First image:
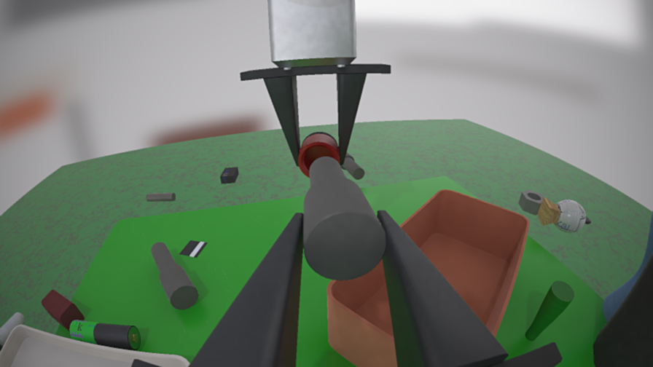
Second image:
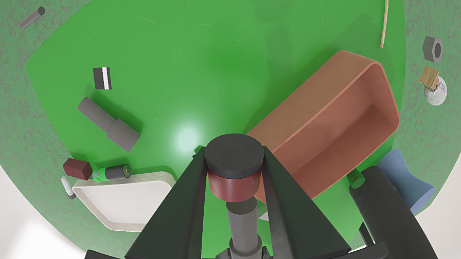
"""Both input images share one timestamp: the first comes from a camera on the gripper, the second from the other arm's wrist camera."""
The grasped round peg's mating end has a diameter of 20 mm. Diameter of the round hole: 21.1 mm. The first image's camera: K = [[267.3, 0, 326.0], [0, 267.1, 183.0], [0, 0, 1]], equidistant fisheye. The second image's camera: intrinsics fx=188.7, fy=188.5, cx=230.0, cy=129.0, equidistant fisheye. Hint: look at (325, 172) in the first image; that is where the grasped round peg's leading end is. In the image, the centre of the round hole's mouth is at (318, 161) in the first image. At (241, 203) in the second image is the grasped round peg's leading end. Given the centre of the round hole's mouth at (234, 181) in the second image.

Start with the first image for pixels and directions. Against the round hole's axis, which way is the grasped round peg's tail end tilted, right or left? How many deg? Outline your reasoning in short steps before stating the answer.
Leading end at (325, 172)
50 mm back along its center line: (334, 204)
If it were straight, that would be at (324, 219)
The difference has a component of 8.7 px right
At about 2.21 px/mm, that's 8.7 / 2.21 = 3.9 mm
Its tail end leans asin(3.9 / 50) = 4° that way, so its leading end points left
Answer: 4 degrees right
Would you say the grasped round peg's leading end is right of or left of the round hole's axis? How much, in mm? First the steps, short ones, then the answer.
Leading end at (325, 172), round hole at (318, 161)
Gap along the axis ≈ 20.0 mm
Pushed straight in, it lands at (325, 159)
Its miss has a component of 6.8 px right
Scale that way ≈ 1.45 px/mm
Offset = 6.8 / 1.45 = 4.7 mm
Answer: 4.7 mm right
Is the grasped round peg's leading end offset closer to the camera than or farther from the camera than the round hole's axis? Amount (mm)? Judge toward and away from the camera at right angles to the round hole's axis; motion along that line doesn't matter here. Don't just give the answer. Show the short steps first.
The first image: leading end at (325, 172), round hole at (318, 161)
The second image: leading end at (241, 203), round hole at (234, 181)
Let g be the gap along the axis, d the offset away from the first image's camera, and s the offset to the right in the first image
s ≈ 4.7 mm
In the first image it looks 6.3 mm out along the axis: 0.39 g + 0.92 d - 0.03 s = 6.3
In the second image it looks 14.0 mm out along the axis: 0.66 g - 0.74 d - 0.1 s = 14.0
Solving: g = 20.2 mm, d = -1.6 mm
Answer: 1.6 mm closer
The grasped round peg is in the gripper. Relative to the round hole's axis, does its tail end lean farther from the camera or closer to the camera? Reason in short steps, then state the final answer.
If it were straight, the grasped round peg would be seen about 25° from end-on
It's seen about 17° from end-on
Its tail end leans 25 - 17 = 8° closer to the camera, so its leading end points farther from the camera
Answer: closer
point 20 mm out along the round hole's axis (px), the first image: (317, 174)
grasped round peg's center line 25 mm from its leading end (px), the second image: (243, 225)
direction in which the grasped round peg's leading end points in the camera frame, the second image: [-0.10, -0.91, -0.41]
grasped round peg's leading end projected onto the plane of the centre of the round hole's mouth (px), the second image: (242, 183)
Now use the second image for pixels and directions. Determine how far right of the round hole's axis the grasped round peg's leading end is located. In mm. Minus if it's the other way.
4.9
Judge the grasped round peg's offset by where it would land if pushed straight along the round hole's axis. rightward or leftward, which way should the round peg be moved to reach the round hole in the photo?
leftward
